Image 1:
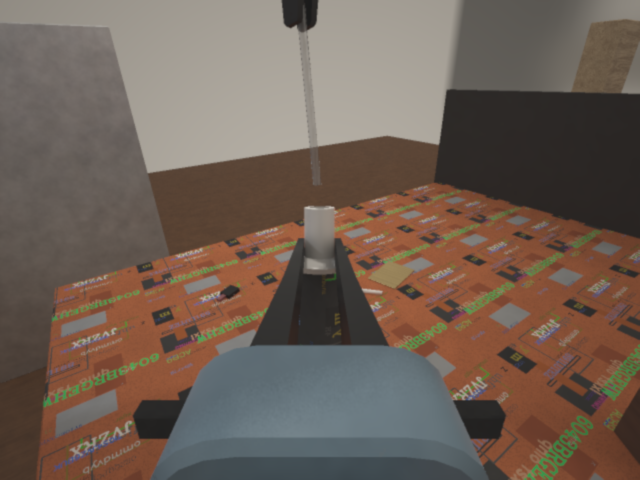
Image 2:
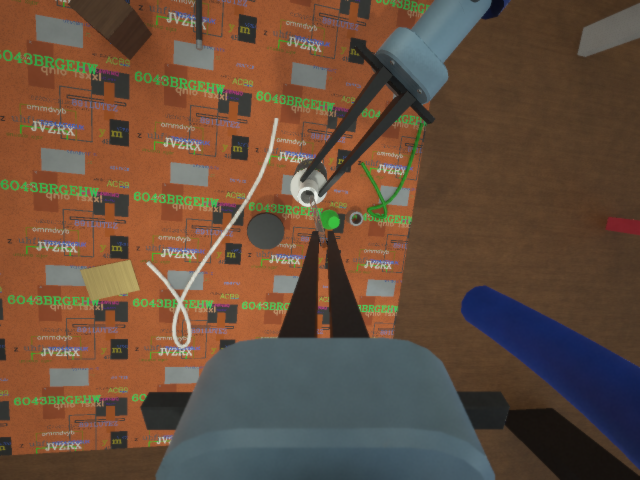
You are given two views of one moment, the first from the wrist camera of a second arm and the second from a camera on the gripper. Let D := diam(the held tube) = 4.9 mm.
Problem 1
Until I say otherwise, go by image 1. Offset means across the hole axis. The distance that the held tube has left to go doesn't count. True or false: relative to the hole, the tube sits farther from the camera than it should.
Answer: False

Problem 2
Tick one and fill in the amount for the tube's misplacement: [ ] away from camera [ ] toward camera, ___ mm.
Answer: Toward camera, 4.6 mm

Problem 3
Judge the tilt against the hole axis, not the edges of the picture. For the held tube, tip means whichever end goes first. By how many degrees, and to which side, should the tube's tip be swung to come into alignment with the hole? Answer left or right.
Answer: 5 degrees, left

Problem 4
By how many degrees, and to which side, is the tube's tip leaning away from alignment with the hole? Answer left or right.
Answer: 5 degrees, right

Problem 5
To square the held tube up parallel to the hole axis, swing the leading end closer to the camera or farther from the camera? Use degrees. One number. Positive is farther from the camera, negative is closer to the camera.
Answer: -3

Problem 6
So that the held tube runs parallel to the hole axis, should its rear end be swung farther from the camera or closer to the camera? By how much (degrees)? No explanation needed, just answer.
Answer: Farther, 3 degrees

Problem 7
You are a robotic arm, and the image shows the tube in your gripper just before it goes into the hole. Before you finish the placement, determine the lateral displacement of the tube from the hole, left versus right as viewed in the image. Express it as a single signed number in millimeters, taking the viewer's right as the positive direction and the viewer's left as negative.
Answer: -1.3 mm

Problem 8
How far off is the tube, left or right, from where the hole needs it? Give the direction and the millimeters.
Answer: 1.3 mm left

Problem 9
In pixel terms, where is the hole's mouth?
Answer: [319, 207]

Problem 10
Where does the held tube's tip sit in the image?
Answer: [317, 185]

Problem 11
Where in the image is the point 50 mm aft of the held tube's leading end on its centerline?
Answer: [309, 96]

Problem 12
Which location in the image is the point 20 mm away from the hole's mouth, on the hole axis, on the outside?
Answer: [319, 174]

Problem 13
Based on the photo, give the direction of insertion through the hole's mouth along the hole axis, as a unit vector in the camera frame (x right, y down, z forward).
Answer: [0.00, 0.98, 0.18]

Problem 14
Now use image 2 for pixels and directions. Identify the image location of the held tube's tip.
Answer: [311, 198]

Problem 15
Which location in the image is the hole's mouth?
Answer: [307, 196]

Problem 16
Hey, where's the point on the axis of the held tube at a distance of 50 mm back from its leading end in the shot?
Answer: [316, 218]

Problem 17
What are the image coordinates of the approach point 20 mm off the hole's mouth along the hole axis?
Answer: [306, 203]

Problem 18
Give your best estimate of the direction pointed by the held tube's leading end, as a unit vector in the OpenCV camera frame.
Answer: [-0.10, -0.40, 0.91]

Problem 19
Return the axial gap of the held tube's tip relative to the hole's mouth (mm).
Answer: 13.9 mm

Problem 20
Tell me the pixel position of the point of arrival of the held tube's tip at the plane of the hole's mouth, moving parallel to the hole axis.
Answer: [312, 194]

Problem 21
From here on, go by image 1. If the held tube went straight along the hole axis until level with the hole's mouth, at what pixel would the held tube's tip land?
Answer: [317, 208]

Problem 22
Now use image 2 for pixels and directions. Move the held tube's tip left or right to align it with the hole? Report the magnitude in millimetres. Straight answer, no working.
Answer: Left, 3.6 mm

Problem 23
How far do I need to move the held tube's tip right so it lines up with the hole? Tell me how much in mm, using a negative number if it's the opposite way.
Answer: -3.6
